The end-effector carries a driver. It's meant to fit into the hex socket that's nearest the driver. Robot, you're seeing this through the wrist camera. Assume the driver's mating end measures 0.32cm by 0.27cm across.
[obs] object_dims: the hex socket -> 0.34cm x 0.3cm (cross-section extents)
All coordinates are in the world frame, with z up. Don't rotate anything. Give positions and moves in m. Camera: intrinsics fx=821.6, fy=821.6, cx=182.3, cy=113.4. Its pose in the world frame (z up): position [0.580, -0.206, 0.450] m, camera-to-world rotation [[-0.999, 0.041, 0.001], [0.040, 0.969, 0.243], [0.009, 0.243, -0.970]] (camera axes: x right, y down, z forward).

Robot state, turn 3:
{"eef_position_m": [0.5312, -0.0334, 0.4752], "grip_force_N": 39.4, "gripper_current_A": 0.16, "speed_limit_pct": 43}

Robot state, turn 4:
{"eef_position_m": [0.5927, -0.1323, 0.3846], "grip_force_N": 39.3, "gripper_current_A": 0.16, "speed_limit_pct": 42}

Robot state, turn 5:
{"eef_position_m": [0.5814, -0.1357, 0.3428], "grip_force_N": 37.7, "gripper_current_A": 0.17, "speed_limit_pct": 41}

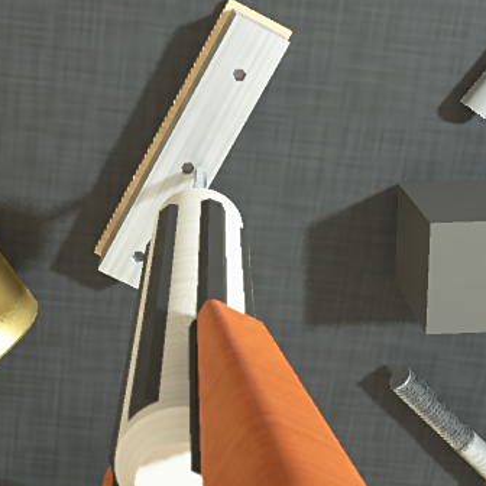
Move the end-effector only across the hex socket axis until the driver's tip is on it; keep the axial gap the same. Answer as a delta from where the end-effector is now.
[0.0032, -0.0003, 0.0000]
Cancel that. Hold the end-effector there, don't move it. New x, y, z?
[0.5814, -0.1357, 0.3428]
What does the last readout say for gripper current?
0.17 A
